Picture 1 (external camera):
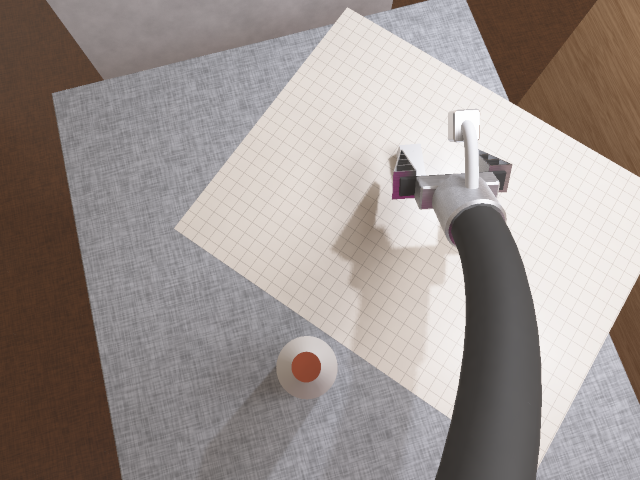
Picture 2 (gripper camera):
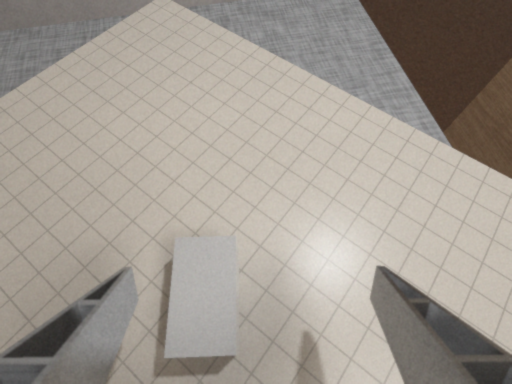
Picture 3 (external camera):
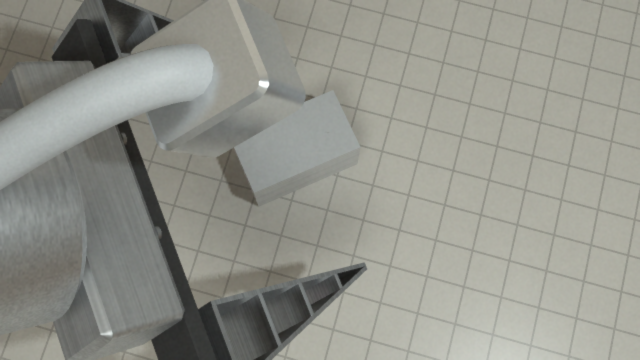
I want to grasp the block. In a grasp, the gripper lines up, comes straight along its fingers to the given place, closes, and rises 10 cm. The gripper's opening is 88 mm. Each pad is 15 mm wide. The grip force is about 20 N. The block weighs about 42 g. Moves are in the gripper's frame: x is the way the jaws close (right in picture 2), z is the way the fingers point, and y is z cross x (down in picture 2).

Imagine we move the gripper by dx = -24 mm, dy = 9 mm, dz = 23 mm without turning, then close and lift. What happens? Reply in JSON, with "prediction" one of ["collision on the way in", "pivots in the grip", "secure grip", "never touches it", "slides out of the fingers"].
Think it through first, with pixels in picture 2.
Open fingertips: (105, 264) and (298, 263)
Their height above the table: 36 mm
Way in: clear.
Between the pads: nothing. They close 2 mm to the side of it.
Answer: {"prediction": "never touches it"}
